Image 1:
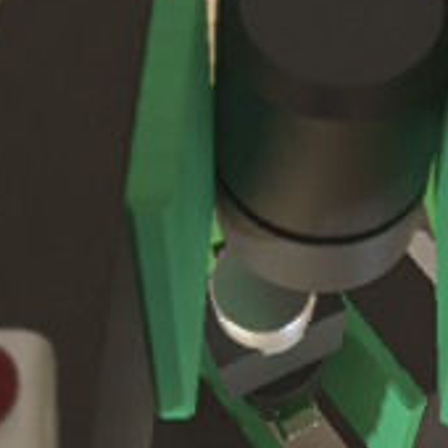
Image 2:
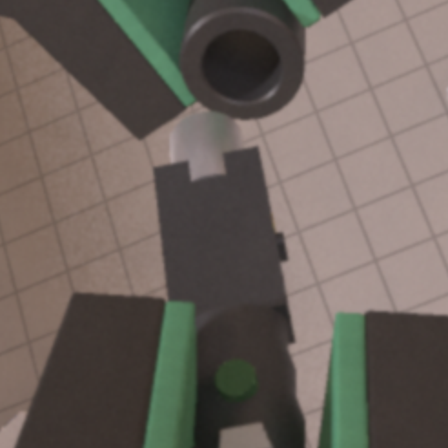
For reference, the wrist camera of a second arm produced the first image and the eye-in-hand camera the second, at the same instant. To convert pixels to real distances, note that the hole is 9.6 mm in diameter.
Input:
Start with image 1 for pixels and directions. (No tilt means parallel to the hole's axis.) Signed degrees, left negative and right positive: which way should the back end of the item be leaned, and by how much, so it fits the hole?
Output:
-2°

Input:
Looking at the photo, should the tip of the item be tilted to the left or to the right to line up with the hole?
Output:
To the right.

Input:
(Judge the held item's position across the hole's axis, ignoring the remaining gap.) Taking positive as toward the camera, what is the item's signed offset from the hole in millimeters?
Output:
+1.1 mm

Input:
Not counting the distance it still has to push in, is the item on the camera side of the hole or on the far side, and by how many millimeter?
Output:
On the camera side, 1.1 mm.

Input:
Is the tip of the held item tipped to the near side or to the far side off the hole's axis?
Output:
near side

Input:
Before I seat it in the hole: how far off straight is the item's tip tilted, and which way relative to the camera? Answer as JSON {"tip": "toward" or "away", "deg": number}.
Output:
{"tip": "toward", "deg": 15}
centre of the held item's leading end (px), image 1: (262, 282)
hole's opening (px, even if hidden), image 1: (317, 199)
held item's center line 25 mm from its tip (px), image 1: (269, 335)
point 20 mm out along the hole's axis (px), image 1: (302, 317)
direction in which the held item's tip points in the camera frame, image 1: [0.03, -0.37, -0.93]
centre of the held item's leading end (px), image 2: (205, 137)
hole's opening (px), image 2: (241, 68)
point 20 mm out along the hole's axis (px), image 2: (231, 173)
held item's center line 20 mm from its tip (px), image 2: (227, 280)
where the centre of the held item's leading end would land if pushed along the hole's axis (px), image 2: (213, 77)
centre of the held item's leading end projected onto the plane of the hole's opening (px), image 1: (267, 208)
